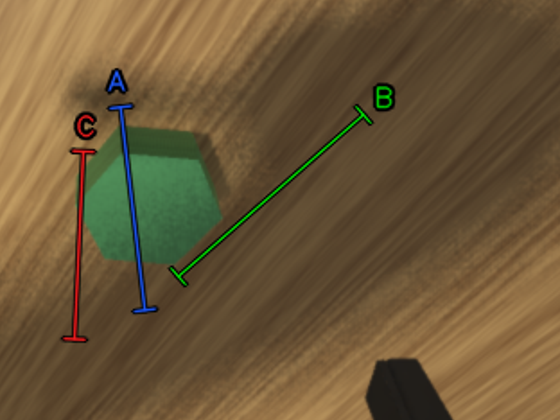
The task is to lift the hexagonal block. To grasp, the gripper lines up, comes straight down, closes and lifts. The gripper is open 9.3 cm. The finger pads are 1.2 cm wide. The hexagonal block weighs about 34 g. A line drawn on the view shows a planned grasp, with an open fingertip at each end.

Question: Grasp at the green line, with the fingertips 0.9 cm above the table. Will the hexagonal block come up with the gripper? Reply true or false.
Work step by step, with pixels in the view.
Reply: Open fingertips: (178, 276) and (363, 114)
Way in: clear.
Between the pads: nothing. They close 0.6 cm to the side of it.
Answer: false
